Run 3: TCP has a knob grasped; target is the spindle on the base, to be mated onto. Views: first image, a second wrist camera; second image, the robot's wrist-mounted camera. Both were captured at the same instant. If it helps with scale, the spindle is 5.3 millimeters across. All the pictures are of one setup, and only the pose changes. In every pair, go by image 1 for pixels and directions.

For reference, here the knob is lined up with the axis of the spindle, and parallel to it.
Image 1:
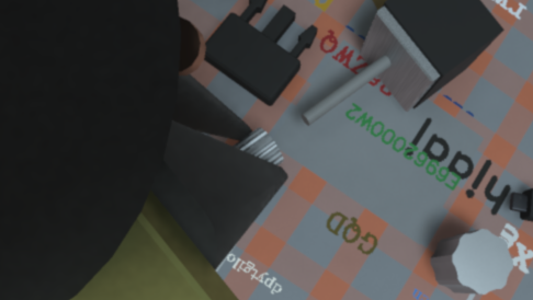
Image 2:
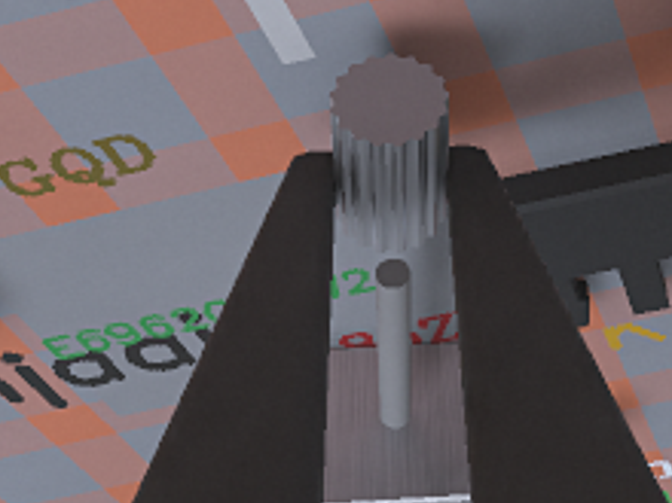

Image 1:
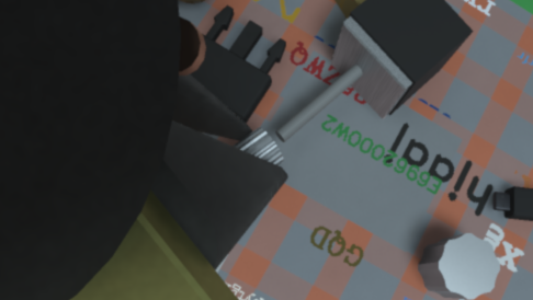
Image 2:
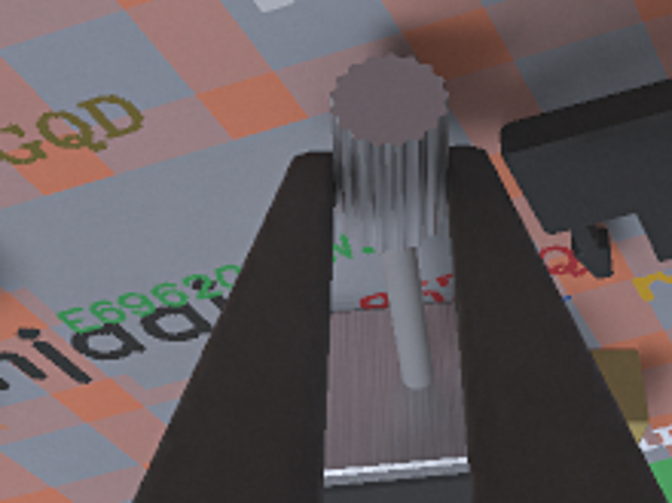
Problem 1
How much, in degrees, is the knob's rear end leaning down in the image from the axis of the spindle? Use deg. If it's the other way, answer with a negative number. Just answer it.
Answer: -4

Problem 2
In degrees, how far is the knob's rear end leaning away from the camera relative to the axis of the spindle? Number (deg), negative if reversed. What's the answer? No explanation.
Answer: 1

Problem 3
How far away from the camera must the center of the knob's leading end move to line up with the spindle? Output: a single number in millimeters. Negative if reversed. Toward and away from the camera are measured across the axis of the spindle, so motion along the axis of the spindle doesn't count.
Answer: -0.1
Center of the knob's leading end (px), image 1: (271, 144)
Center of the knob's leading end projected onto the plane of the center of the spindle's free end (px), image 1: (280, 137)

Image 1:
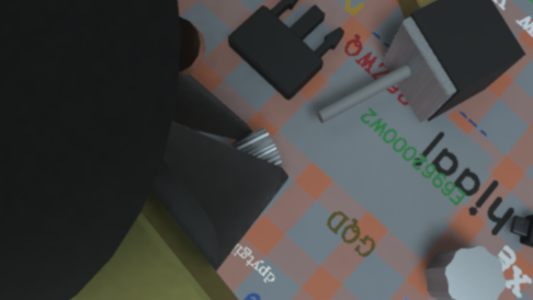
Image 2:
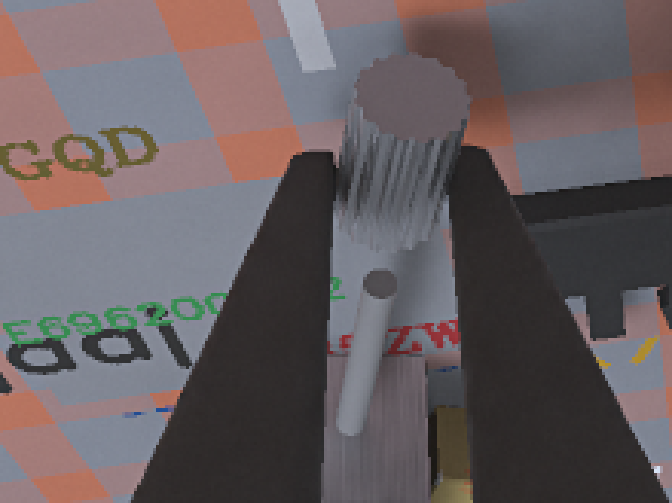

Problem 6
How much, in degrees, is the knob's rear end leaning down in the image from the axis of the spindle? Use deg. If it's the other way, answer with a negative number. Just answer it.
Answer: -2

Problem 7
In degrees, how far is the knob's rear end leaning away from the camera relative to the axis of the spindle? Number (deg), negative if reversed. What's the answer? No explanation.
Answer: 1

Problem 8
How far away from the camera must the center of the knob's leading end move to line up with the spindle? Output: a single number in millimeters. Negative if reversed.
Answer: 3.0
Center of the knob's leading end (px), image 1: (272, 146)
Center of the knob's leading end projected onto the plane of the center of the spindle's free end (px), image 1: (323, 119)

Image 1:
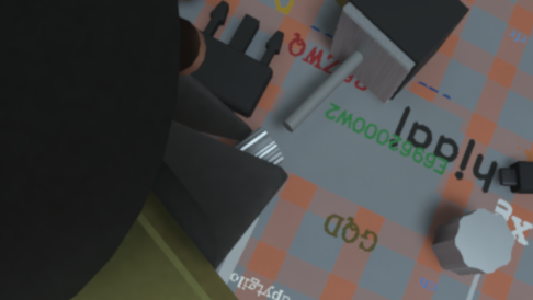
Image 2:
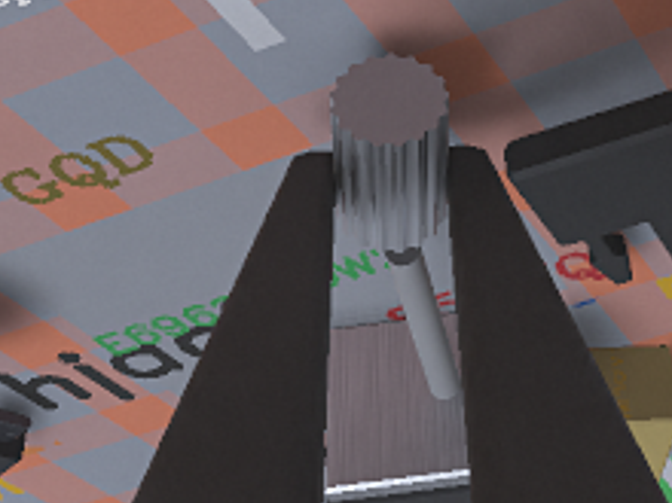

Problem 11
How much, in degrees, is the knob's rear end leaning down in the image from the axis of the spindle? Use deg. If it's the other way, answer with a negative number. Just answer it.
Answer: -9

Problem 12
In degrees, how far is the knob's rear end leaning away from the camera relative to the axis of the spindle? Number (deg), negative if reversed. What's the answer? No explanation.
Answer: 4

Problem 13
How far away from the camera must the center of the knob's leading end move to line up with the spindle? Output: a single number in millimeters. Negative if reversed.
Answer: -1.4
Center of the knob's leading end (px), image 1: (271, 144)
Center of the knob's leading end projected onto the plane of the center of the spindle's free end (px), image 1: (287, 128)

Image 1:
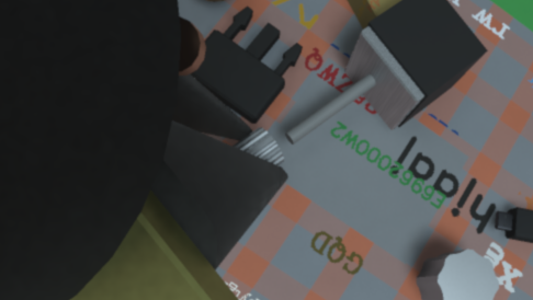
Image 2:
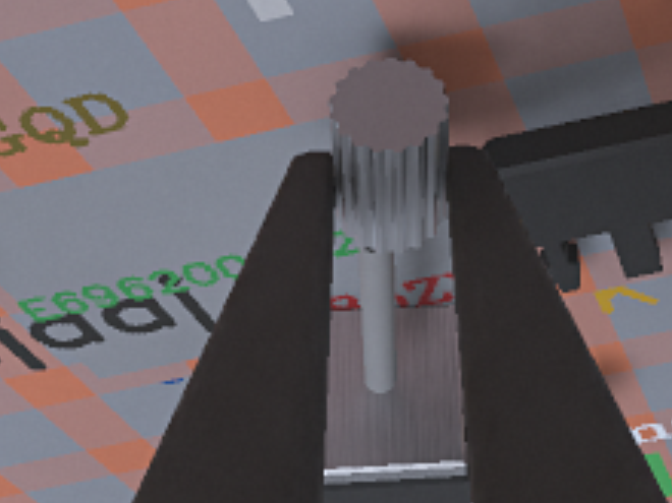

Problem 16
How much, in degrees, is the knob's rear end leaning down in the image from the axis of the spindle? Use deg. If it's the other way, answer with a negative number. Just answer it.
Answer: 0

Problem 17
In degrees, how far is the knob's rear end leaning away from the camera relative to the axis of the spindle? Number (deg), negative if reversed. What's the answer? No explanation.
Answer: 0

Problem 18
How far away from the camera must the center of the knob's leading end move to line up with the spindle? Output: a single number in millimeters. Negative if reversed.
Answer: -1.1
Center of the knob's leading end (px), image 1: (271, 144)
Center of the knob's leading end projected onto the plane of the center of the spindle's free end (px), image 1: (285, 134)
